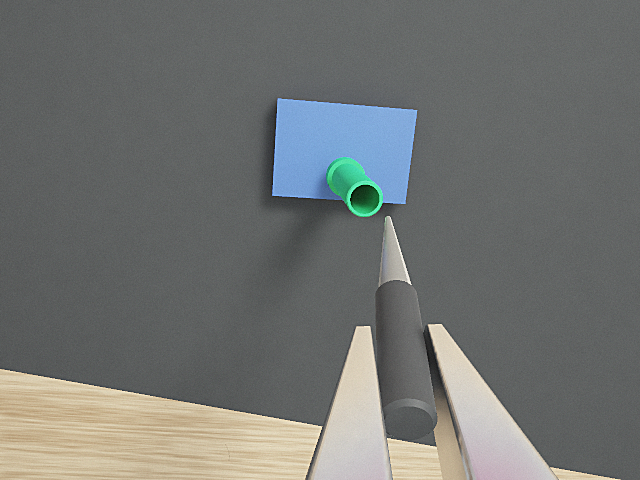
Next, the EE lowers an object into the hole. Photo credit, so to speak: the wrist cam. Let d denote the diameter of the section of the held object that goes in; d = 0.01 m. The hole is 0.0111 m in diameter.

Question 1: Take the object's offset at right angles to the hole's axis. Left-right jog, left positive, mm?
7 mm
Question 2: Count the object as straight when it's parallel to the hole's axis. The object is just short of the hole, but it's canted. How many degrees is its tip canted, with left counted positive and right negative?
-9°
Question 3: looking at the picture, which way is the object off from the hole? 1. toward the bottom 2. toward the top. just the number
1
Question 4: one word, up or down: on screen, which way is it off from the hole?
down
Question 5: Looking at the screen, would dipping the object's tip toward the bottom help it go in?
Yes
